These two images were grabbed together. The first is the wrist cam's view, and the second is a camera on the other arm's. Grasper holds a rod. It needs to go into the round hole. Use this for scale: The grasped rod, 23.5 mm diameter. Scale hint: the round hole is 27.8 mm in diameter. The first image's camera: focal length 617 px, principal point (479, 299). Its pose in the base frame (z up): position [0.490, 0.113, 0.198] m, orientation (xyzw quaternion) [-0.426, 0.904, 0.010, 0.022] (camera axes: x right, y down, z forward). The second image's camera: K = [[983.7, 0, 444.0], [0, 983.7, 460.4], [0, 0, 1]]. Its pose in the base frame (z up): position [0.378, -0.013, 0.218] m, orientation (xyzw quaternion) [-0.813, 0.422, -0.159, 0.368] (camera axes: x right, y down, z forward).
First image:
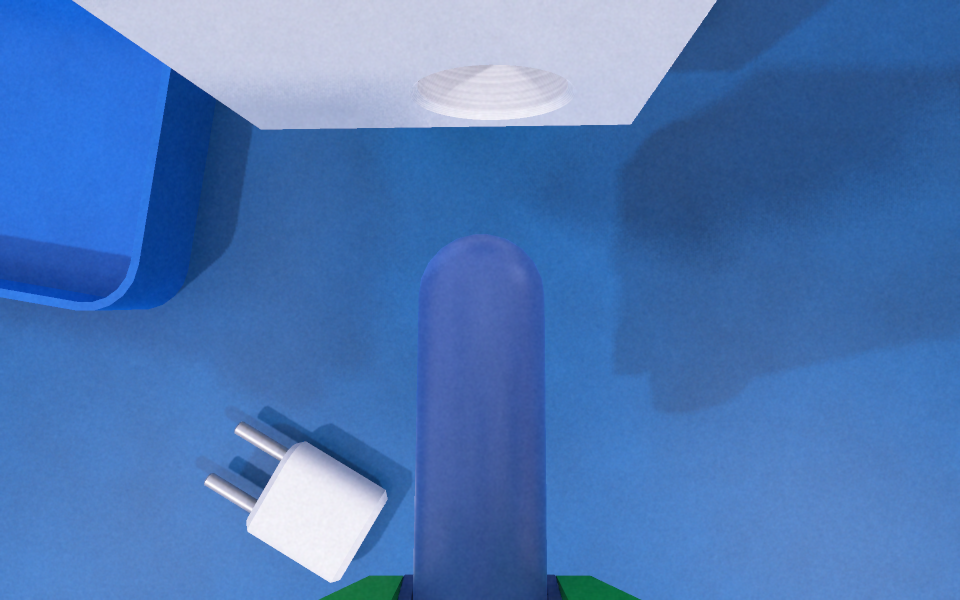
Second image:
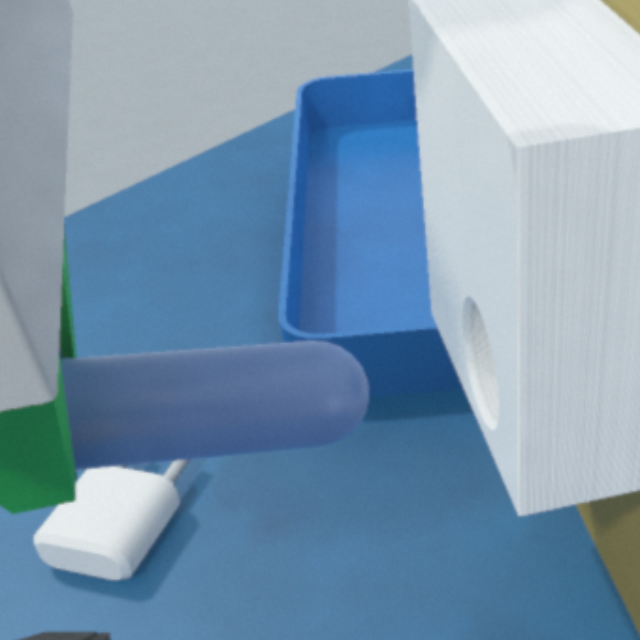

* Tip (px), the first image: (481, 236)
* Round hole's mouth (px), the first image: (492, 96)
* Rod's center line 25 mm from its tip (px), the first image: (481, 369)
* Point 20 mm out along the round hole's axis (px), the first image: (492, 204)
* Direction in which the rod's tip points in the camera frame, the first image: [0.01, -0.99, 0.14]
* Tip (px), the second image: (367, 389)
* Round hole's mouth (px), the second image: (479, 363)
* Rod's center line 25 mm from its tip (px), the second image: (254, 399)
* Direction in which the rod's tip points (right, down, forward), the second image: [0.97, -0.10, 0.23]
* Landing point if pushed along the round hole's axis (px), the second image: (477, 367)
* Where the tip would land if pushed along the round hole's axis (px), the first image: (481, 101)

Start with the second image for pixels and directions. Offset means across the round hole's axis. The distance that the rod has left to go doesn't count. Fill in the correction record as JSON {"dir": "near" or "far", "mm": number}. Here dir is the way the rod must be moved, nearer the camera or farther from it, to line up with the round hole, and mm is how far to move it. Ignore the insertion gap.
{"dir": "near", "mm": 3}

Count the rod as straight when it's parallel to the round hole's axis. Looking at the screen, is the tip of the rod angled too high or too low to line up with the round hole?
Too low

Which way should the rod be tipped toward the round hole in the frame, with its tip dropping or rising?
rising

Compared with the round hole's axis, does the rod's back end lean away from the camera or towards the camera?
Towards

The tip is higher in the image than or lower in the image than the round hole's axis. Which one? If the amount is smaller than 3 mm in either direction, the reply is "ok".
ok
